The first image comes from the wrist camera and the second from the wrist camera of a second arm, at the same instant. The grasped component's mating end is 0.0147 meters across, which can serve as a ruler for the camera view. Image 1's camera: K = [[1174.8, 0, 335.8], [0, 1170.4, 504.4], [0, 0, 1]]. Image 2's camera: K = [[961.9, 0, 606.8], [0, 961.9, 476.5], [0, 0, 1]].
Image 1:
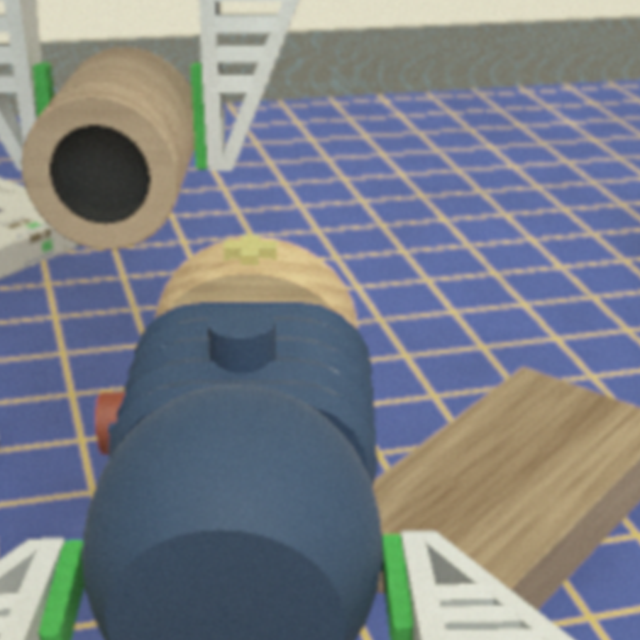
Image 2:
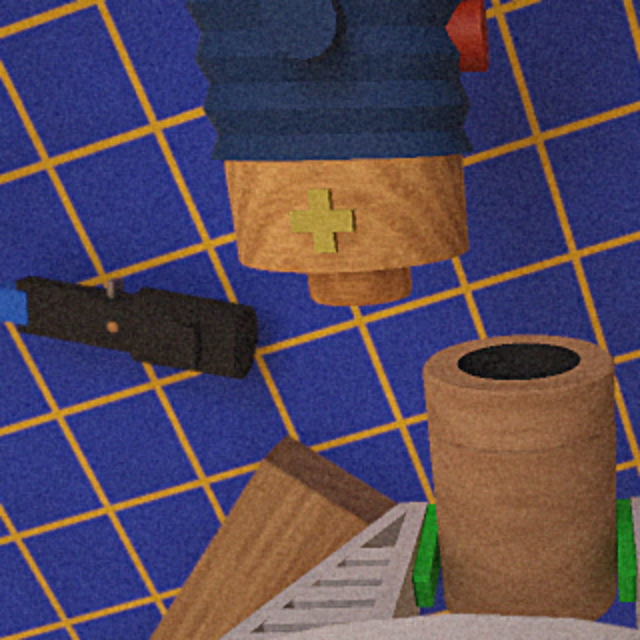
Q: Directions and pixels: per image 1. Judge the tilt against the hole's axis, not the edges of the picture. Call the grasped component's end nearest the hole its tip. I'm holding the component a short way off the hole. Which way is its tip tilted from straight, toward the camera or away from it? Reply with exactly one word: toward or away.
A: toward
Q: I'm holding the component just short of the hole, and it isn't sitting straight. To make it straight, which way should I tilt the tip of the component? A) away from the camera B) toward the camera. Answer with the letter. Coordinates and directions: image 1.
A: A
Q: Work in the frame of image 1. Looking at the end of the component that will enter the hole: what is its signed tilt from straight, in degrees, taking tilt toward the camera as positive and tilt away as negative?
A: 2°
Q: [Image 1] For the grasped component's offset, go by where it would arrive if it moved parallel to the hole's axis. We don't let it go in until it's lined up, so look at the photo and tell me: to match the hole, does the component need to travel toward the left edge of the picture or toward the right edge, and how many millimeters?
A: Toward the left edge, 30.3 mm
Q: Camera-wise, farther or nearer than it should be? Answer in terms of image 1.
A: Farther
